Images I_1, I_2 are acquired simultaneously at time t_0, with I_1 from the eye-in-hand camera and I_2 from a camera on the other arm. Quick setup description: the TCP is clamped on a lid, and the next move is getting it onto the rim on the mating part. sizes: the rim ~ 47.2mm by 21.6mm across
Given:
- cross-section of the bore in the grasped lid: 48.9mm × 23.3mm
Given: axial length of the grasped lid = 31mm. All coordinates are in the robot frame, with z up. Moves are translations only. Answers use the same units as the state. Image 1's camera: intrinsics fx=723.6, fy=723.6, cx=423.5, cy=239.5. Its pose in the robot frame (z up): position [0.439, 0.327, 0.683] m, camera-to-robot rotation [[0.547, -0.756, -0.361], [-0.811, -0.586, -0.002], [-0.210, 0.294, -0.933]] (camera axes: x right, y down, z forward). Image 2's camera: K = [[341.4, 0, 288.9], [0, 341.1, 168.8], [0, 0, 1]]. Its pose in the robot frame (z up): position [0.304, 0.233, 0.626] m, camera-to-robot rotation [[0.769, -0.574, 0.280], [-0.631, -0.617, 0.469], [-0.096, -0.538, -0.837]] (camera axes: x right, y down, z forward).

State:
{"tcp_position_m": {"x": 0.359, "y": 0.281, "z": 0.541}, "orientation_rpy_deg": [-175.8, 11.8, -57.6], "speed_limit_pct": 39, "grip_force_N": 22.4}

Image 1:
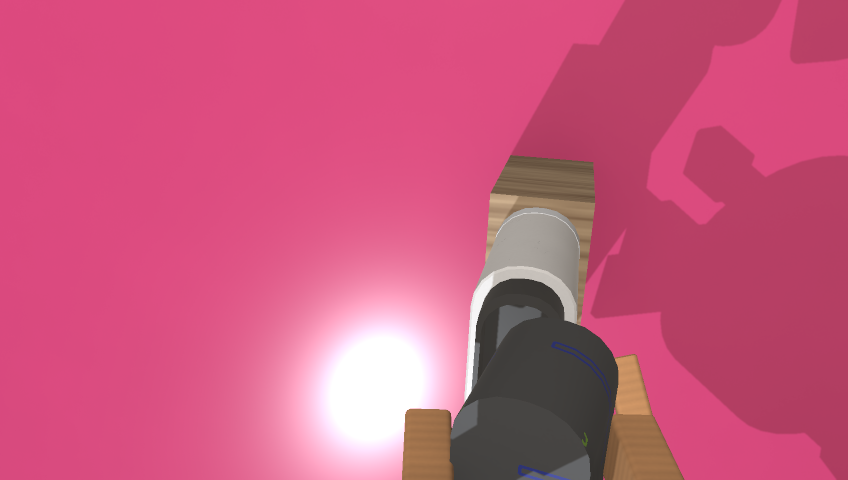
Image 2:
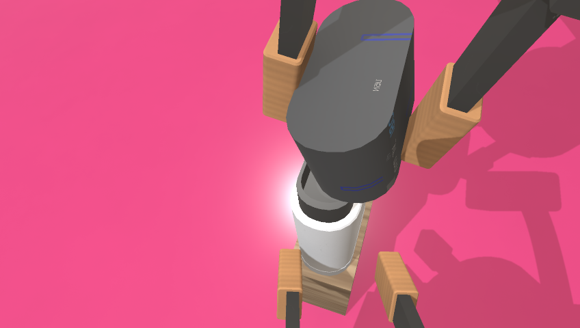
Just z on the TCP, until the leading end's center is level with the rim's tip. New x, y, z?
{"x": 0.359, "y": 0.281, "z": 0.525}
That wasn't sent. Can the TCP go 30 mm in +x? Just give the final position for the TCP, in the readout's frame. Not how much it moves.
{"x": 0.389, "y": 0.281, "z": 0.541}
